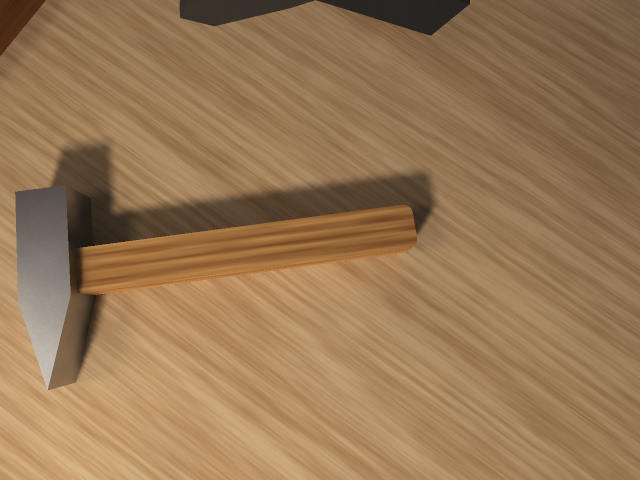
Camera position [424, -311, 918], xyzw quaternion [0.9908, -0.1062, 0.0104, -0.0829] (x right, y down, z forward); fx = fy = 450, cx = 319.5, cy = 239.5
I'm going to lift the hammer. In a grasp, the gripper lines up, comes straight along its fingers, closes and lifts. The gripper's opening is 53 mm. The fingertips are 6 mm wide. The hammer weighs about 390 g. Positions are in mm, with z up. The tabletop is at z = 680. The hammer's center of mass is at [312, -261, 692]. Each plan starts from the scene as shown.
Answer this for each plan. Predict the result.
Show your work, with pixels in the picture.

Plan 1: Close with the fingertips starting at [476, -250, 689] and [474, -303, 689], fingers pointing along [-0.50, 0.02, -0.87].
Open fingertips: [390, 180] and [409, 279]
Their height above the table: 9 mm
Way in: clear.
The fingers overlap it by 11 mm from their tips.
Width at the pads: 21 mm
Once gripped, the pads press on it head-on.
Weight: about 390 g
Center of mass: [78, 266]
That's more twist than the pads can resist.
Answer: It swings in the fingers, since they grip too far from its center of mass.

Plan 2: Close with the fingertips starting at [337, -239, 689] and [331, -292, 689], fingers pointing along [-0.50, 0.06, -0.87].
Open fingertips: [124, 215] and [127, 318]
Their height above the table: 9 mm
Way in: clear.
The fingers overlap it by 12 mm from their tips.
Width at the pads: 22 mm
Once gripped, the pads press on it head-on.
Weight: about 390 g
Center of mass: [78, 266]
The pads can hold that.
Answer: It's held firmly, and lifts cleanly.
